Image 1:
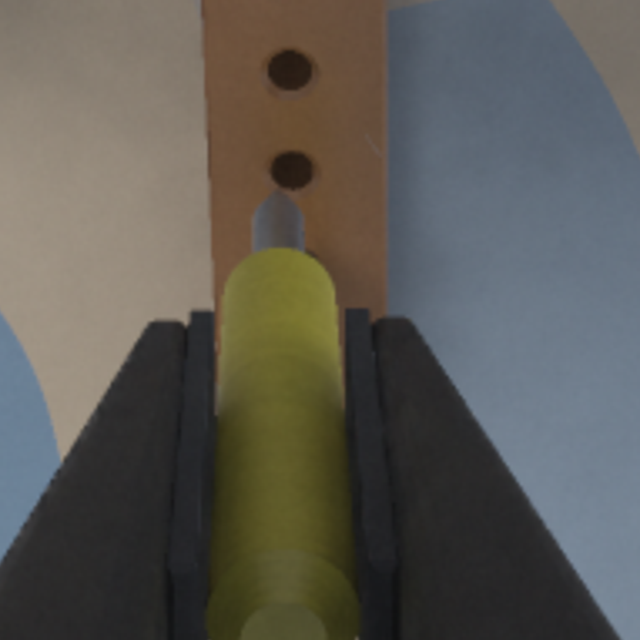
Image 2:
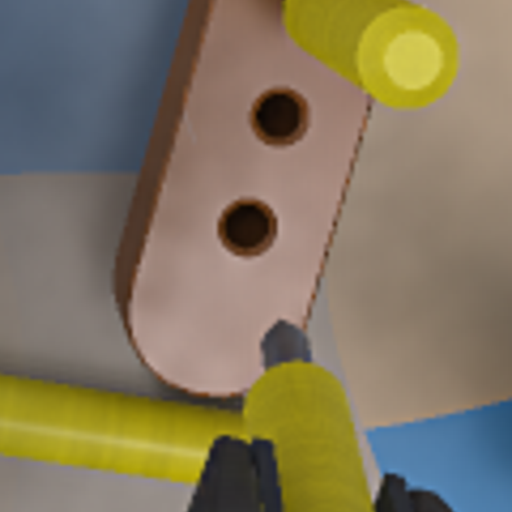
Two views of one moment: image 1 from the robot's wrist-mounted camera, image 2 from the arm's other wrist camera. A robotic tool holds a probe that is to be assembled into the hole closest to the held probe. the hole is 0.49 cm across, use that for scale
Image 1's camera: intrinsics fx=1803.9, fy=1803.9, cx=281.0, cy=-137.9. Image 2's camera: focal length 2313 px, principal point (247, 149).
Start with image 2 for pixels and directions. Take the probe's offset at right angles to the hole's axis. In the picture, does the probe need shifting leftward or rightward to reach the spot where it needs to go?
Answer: It needs shifting rightward.
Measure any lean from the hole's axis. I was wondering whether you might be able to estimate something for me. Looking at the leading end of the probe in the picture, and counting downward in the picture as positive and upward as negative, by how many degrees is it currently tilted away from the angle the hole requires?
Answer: -7°
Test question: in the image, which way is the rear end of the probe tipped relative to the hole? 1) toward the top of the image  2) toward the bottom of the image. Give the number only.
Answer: 2
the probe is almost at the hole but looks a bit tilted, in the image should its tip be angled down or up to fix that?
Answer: its tip should be angled down.
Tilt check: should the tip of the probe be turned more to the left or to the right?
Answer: left
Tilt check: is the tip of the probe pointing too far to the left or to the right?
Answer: right
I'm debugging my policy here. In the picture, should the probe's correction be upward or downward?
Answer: Upward
